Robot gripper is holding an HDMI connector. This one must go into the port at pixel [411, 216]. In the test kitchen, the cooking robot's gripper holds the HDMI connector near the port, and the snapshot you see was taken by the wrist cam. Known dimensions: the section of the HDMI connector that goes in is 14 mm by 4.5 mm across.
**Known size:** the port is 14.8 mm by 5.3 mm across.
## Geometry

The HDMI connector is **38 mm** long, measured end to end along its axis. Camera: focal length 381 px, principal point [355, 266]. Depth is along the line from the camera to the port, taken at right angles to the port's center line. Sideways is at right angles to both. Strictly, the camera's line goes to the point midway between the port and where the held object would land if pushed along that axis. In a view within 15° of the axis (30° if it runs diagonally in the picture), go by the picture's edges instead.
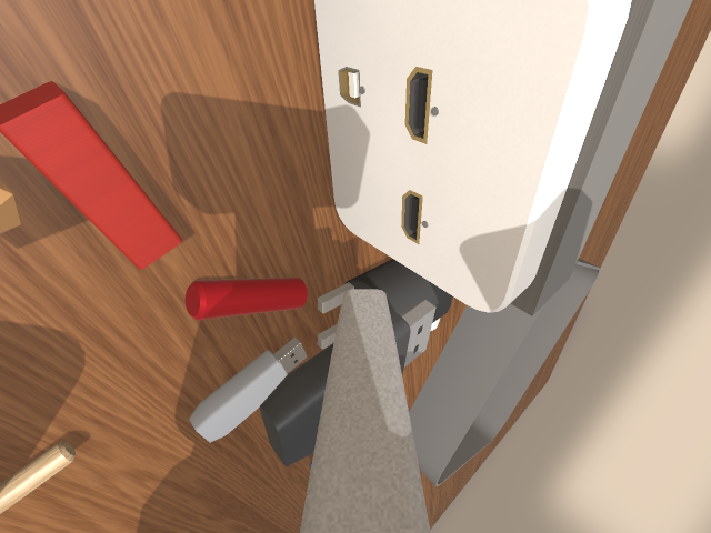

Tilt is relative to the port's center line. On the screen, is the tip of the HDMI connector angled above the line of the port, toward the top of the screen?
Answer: No
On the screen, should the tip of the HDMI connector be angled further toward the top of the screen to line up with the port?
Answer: Yes
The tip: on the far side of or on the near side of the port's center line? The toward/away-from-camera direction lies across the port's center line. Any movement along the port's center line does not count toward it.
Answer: near side
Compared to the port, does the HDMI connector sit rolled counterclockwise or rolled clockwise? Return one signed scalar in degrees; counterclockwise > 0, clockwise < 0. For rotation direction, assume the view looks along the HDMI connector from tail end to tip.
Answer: -3
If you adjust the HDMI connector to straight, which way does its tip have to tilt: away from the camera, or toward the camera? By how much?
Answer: Toward the camera, 2 degrees
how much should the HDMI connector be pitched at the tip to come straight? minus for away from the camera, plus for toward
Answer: +2°
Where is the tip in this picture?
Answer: [423, 322]
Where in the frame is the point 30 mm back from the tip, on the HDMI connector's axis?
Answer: [310, 409]
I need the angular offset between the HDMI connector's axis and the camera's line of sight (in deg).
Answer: 56°
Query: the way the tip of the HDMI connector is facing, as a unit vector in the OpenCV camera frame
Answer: [0.75, -0.43, 0.51]
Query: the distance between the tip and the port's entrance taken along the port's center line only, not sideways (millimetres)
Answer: 28 mm
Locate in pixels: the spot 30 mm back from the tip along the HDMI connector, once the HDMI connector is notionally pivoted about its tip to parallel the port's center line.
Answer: [311, 414]
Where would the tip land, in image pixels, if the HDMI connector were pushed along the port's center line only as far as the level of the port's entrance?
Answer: [498, 261]
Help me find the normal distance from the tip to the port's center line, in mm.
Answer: 29 mm
